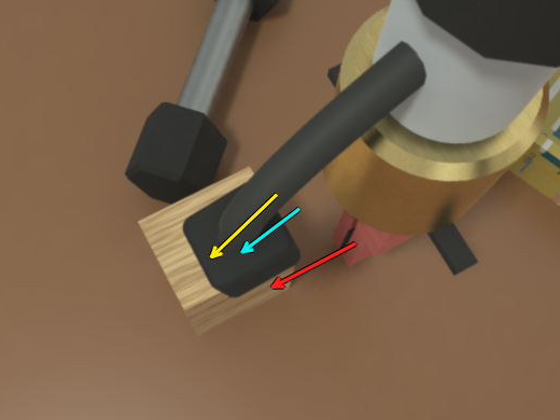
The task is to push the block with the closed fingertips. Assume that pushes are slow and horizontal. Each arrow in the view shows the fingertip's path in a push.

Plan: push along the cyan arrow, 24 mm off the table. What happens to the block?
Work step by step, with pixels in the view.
The push goes from (298, 209) to (242, 251).
In the view, it goes mostly left.
The center of mass is at (221, 258). Projected to the push's height, it's at (222, 266).
The push's line passes through the center of mass.
Pushing left, through the center of mass, slides it with almost no turn.
Answer: It slides along with almost no turn.
